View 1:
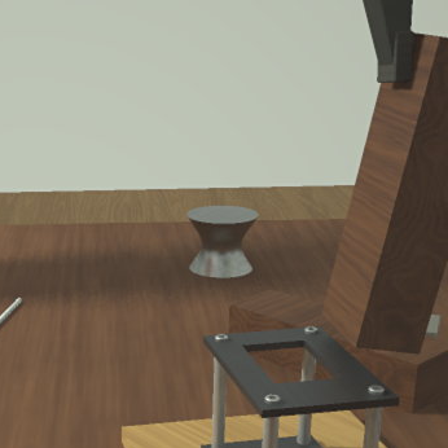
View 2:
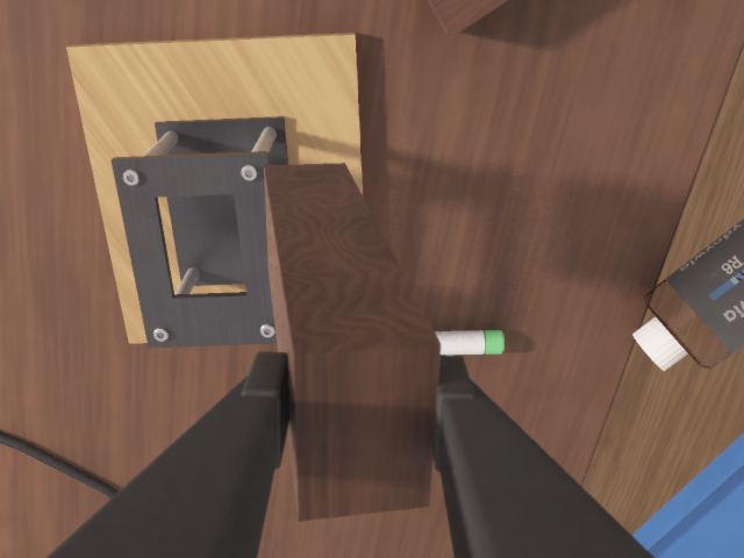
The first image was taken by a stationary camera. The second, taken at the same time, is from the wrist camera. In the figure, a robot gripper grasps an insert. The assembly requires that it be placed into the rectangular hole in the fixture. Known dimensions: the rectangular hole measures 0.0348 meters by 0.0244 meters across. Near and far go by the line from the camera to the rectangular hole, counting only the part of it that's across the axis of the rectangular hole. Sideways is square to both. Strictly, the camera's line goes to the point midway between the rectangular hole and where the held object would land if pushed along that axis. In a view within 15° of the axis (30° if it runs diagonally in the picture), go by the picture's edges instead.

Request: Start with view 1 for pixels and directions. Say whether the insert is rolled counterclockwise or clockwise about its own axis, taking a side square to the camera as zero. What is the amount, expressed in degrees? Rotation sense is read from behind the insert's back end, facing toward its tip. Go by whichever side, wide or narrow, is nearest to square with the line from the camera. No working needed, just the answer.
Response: 26.9° counterclockwise

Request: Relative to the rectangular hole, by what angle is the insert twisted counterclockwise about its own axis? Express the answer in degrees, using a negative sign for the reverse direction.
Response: -3.5

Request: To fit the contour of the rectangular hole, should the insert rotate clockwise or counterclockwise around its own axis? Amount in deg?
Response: 3.5° counterclockwise

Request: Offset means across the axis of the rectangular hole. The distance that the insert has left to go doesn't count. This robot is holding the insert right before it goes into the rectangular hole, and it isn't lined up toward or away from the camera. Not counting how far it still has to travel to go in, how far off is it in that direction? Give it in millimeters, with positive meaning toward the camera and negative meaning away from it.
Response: -23 mm

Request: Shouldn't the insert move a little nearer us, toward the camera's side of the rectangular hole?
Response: Yes

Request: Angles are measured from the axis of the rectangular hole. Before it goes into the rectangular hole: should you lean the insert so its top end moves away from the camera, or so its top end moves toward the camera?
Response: toward

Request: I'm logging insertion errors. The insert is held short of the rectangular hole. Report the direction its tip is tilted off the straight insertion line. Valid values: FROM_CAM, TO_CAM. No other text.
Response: TO_CAM
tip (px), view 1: (368, 333)
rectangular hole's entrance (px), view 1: (290, 360)
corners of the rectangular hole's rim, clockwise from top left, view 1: (241, 345), (303, 340), (343, 377), (274, 383)
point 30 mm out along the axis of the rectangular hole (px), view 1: (294, 282)
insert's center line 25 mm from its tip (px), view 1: (386, 269)
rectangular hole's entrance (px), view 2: (202, 248)
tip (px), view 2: (305, 218)
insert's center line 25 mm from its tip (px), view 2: (314, 250)
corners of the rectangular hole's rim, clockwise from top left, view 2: (154, 197), (233, 194), (246, 295), (172, 298)
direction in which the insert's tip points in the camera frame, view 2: [-0.17, -0.42, 0.89]
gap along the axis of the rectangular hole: 4 mm
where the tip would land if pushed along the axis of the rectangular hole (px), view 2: (306, 214)
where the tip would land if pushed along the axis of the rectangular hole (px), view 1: (367, 342)

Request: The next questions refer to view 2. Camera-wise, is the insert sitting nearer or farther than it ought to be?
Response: nearer

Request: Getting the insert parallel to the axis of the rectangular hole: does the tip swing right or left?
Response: right

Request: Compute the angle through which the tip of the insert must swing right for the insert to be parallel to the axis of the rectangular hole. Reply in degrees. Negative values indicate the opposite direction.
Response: 9.2
